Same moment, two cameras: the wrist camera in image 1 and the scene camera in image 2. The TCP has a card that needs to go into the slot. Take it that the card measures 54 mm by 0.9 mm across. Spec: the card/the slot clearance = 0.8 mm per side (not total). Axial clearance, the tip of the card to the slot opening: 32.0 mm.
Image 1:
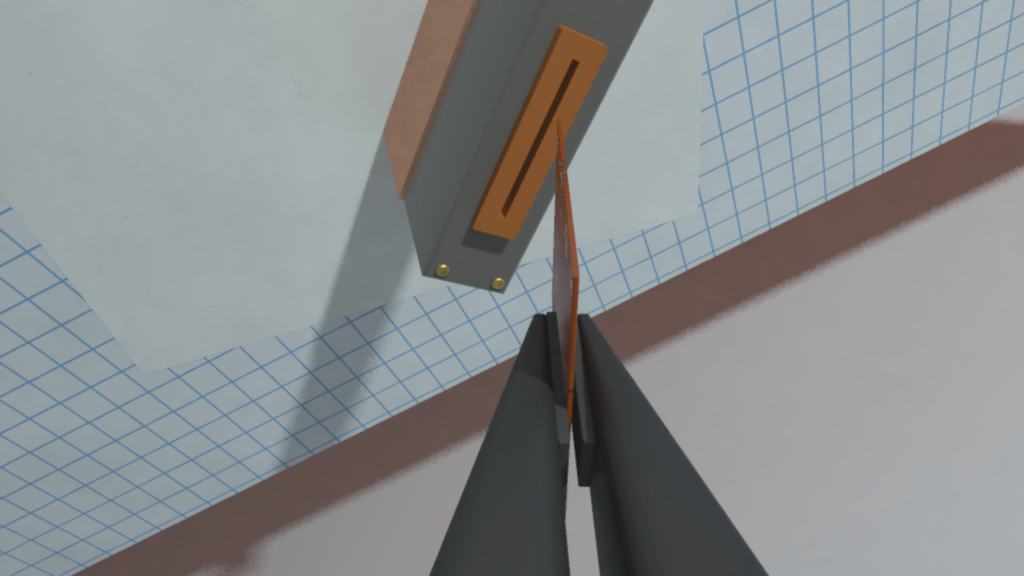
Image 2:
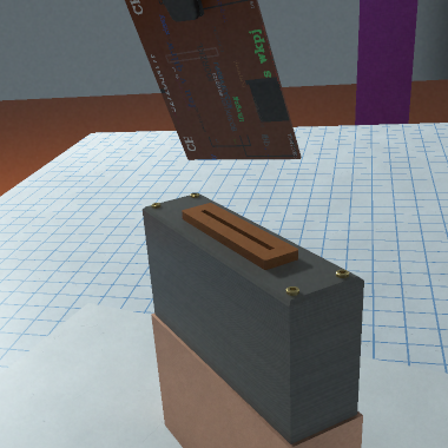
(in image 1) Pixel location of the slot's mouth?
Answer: (536, 144)
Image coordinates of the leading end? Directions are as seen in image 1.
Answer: (555, 213)
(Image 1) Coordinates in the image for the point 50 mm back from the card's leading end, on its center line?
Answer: (561, 305)
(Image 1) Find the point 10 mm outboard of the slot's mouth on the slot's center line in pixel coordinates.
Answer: (545, 157)
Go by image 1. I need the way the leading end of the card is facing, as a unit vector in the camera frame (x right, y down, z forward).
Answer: [0.04, -0.50, 0.87]
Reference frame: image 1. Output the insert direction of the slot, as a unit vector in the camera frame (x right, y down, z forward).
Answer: [-0.25, -0.58, 0.78]
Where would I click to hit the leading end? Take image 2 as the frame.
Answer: (240, 159)
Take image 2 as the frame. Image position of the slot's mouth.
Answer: (234, 228)
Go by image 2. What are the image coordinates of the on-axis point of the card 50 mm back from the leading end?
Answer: (199, 37)
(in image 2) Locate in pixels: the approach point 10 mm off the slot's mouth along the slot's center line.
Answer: (233, 206)
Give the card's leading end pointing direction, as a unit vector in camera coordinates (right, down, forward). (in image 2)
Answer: [0.36, 0.75, 0.55]
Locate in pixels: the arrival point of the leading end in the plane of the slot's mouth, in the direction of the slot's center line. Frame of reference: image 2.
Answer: (244, 233)
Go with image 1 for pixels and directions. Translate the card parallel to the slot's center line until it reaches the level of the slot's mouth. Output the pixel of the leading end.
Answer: (525, 165)
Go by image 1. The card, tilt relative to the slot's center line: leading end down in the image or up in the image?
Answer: down
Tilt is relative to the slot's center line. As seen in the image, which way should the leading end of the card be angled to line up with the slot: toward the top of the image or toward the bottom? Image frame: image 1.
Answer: top
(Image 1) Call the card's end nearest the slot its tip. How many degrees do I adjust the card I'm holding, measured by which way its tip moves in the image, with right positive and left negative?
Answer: -16°
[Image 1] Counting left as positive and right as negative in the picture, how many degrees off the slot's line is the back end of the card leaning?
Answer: 16°
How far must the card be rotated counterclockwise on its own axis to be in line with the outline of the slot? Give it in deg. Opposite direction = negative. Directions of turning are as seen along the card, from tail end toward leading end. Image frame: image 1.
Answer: -24
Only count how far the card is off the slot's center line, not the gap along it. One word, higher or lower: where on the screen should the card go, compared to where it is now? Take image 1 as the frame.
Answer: higher
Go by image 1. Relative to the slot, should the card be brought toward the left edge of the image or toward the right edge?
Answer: It should be brought toward the right edge.
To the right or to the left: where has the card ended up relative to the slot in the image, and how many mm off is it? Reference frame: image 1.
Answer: To the left, 3.4 mm
